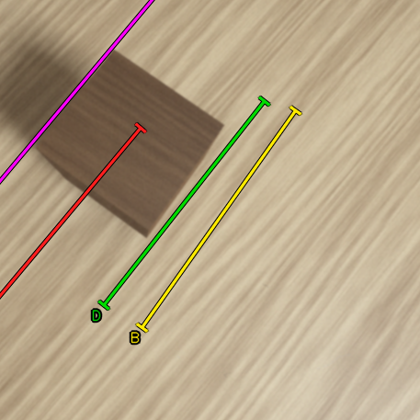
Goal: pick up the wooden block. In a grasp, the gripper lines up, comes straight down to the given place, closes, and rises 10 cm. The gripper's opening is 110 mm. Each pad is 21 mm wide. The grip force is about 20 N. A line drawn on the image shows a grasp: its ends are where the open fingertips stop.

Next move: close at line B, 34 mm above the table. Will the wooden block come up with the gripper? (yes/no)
no
